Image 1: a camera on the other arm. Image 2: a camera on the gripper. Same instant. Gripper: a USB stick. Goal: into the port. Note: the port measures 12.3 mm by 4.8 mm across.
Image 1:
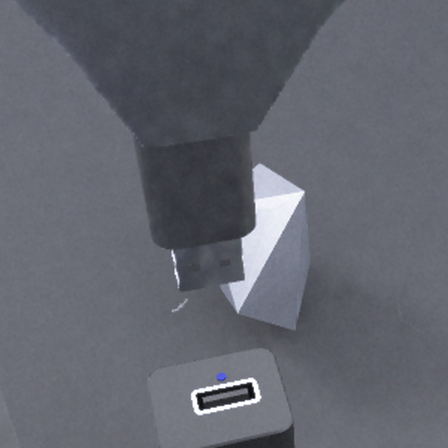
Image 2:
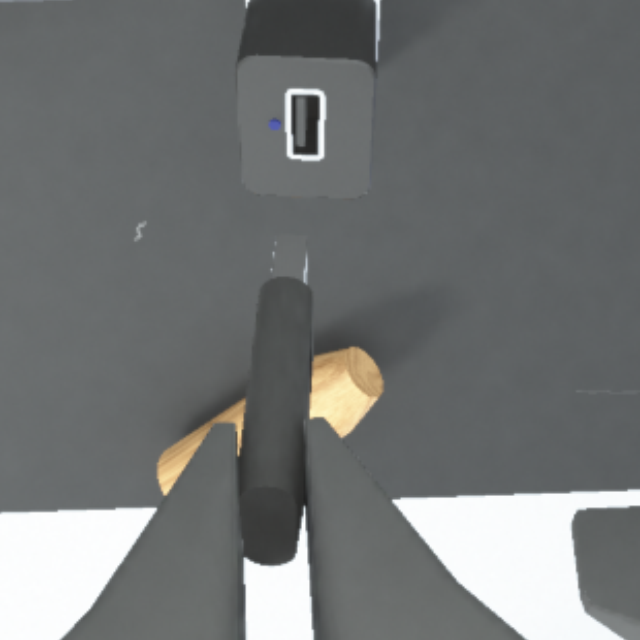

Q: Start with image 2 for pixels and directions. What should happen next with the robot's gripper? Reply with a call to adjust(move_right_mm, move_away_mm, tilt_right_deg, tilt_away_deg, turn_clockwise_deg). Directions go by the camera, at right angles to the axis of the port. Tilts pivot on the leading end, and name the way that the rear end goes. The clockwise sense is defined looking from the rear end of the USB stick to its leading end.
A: adjust(0.0, 0.0, 0, 0, 0)
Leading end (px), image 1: (210, 278)
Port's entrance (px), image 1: (225, 396)
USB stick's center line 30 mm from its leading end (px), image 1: (194, 149)
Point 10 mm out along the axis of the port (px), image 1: (222, 366)
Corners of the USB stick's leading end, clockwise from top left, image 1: (175, 276), (240, 264), (245, 281), (179, 293)
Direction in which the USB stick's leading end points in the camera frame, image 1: [-0.03, 0.67, 0.74]
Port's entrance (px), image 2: (305, 125)
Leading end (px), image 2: (292, 265)
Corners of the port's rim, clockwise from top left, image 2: (290, 93), (319, 94), (319, 155), (291, 154)
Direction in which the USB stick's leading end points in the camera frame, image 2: [-0.01, -0.71, 0.70]
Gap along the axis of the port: 36.1 mm
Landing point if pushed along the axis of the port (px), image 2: (305, 125)
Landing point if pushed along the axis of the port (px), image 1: (225, 396)

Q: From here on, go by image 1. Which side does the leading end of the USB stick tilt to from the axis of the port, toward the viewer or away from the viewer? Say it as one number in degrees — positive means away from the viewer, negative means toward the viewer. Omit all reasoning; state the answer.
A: 0
